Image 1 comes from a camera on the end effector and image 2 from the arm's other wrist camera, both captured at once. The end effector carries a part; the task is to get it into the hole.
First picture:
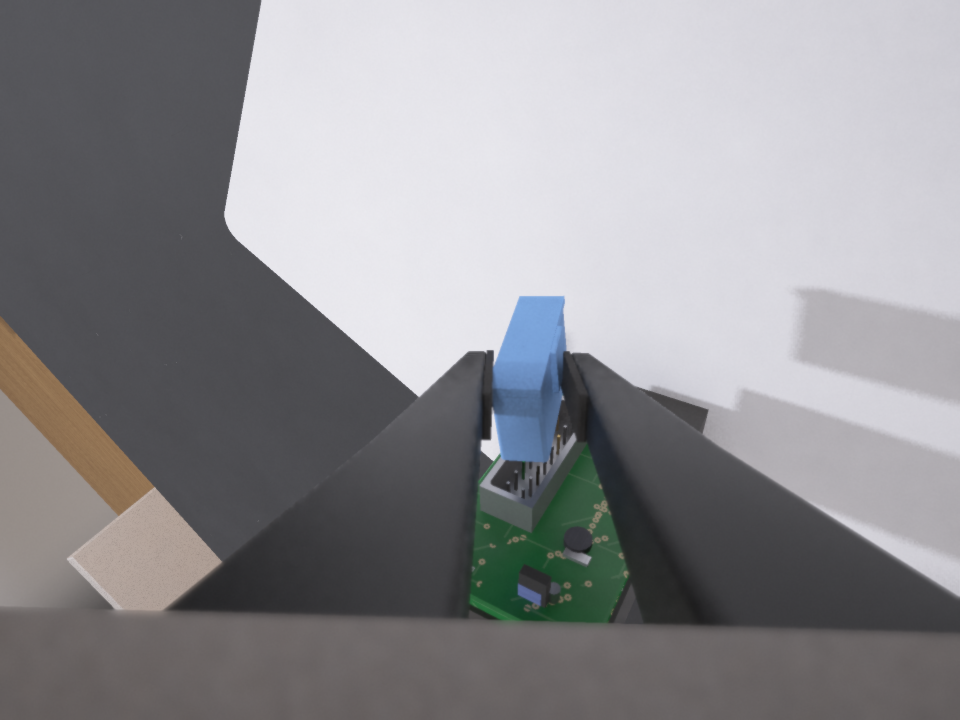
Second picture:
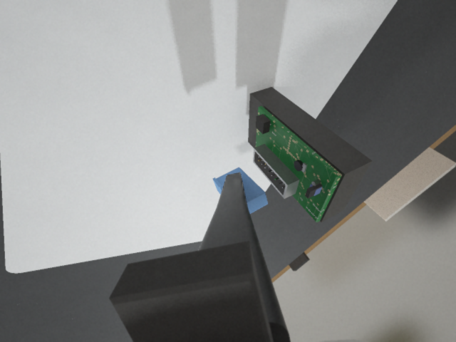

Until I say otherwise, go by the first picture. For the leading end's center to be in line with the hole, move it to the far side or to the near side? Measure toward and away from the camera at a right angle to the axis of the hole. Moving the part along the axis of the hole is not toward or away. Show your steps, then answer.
The first picture: leading end at [537, 409], hole at [541, 444]
The second picture: leading end at [252, 183], hole at [268, 172]
Let g be the gap along the axis, d the offset away from the first picture's camera, and s the offset to the right in the first picture
s ≈ -1.4 mm
In the first picture it looks 8.3 mm out along the axis: 0.7 g + 0.72 d = 8.3
In the second picture it looks 12.8 mm out along the axis: 0.9 g + 0.38 d - 0.22 s = 12.8
Solving: g = 15.3 mm, d = -3.3 mm
Answer: Far side

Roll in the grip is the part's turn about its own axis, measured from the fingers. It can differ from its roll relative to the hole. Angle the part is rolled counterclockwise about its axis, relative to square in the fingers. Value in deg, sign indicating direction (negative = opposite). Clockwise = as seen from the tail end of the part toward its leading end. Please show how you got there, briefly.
Across its leading end, its midline runs from [515, 409] to [559, 410]
Square in the fingers, that would run from [515, 411] to [559, 407]
So it's rolled about 12° clockwise
Answer: -12

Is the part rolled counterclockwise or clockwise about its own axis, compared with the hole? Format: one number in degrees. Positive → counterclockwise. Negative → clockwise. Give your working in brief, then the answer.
Across its leading end, its midline runs from [515, 409] to [559, 410]
Matched to the hole, that would run from [517, 405] to [557, 414]
So it's rolled about 17° counterclockwise
Answer: +17

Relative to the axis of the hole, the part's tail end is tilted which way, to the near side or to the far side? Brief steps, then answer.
Leading end at [537, 409]
20 mm back along its center line: [529, 341]
If it were straight, that would be at [539, 344]
The difference has a component of 3.1 px to the far side
At about 2.65 px/mm, that's 3.1 / 2.65 = 1.2 mm
Its tail end leans asin(1.2 / 20) = 3° that way, so its leading end points to the near side
Answer: Far side

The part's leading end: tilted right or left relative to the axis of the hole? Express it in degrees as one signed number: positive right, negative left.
+7
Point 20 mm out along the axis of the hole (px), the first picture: [544, 386]
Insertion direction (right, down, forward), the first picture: [0.03, 0.78, 0.62]
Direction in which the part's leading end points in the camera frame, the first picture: [0.14, 0.82, 0.56]
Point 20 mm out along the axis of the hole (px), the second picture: [243, 183]
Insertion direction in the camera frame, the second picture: [0.89, -0.36, 0.29]
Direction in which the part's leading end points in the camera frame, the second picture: [0.88, -0.44, 0.19]
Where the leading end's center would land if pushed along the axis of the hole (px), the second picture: [271, 175]
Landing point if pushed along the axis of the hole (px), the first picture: [535, 453]

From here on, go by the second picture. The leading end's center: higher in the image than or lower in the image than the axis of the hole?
Lower

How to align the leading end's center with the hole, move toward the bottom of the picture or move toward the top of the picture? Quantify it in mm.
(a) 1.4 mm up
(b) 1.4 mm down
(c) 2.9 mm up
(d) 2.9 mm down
c
